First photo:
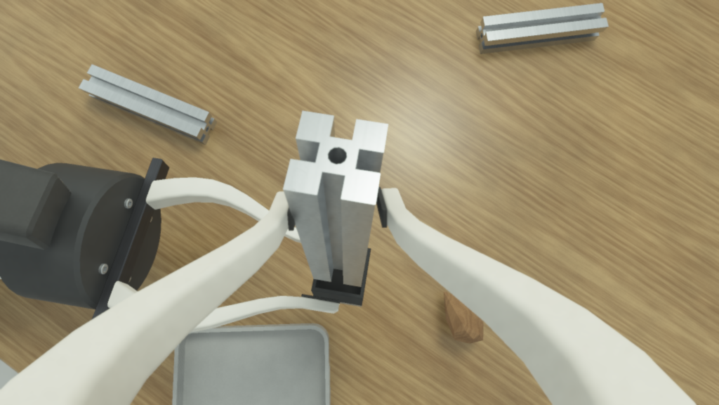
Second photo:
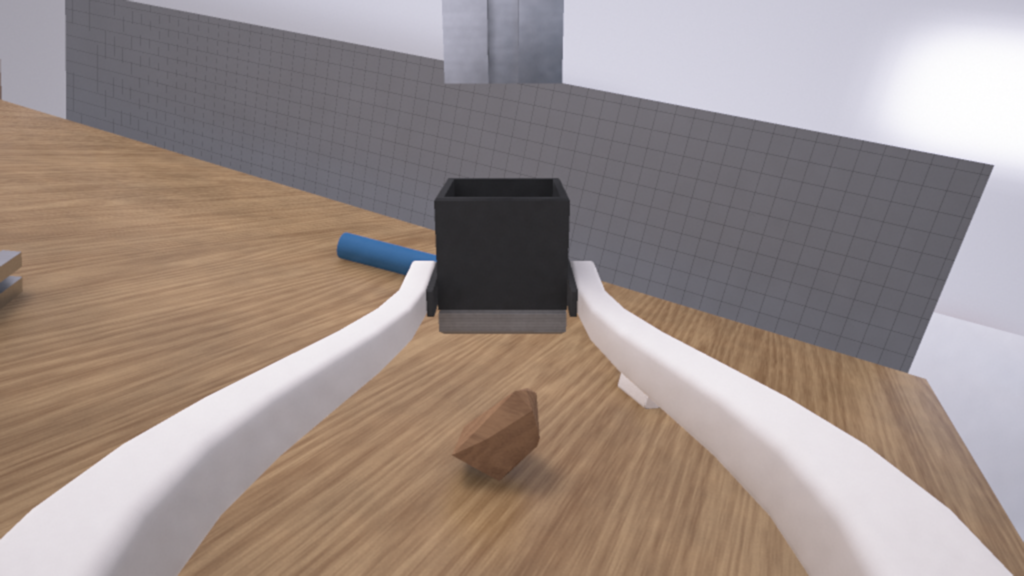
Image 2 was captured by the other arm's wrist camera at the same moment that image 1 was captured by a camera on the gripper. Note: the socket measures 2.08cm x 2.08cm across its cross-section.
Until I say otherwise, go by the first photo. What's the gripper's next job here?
It's lined up and straight, so push it straight in.
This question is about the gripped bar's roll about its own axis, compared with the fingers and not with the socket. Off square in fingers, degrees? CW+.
+12°
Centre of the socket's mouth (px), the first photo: (341,268)
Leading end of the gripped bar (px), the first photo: (341,259)
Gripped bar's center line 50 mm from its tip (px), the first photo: (339,220)
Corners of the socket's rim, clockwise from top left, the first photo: (323,243), (367,250), (360,295), (315,287)
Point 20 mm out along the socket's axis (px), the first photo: (340,258)
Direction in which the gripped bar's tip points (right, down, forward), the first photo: [-0.03, 0.36, 0.93]
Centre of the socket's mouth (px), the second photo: (502,187)
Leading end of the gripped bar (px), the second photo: (504,83)
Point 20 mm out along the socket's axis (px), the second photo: (502,78)
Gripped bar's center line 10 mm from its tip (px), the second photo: (503,24)
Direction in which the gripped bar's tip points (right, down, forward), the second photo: [0.00, 0.95, 0.31]
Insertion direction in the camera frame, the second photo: [0.00, 0.95, 0.32]
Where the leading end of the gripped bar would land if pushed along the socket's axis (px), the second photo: (504,187)
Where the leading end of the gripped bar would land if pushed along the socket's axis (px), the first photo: (342,269)
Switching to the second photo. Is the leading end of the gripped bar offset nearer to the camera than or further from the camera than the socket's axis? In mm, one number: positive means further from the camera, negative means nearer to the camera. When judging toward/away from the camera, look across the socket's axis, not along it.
0.3
